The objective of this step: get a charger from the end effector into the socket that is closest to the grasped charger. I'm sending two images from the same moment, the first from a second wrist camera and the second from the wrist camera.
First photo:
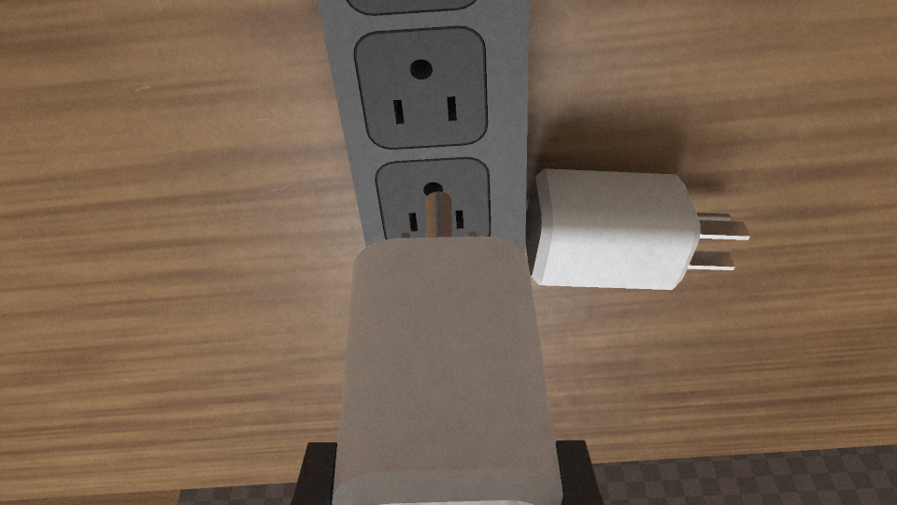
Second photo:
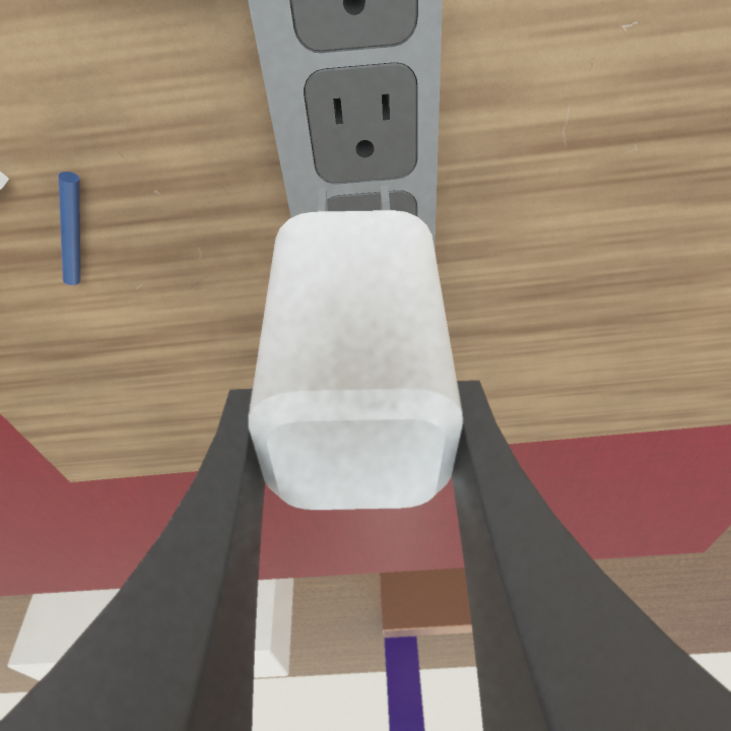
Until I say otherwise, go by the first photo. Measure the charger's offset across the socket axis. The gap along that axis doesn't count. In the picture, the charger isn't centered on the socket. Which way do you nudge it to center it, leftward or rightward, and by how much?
Leftward, 3.4 mm

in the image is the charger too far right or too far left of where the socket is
too far right

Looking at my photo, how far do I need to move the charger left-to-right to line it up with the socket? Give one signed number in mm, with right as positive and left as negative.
-3.4 mm

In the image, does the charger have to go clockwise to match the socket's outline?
No.

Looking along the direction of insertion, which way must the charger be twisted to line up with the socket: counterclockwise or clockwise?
counterclockwise

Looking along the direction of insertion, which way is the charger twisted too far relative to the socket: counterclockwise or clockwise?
clockwise
